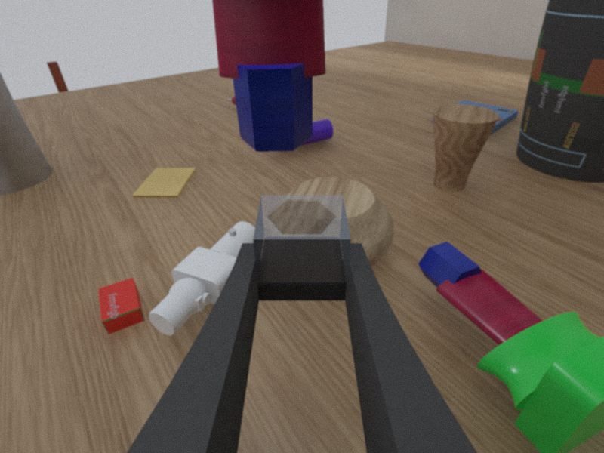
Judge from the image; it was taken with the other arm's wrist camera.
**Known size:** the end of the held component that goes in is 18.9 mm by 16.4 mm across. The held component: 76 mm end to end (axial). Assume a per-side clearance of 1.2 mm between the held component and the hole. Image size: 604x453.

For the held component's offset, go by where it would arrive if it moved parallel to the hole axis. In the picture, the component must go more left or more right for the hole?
More right

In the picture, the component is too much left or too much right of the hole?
Too much left

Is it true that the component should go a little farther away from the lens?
Yes

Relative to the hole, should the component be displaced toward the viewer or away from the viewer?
Away from the viewer
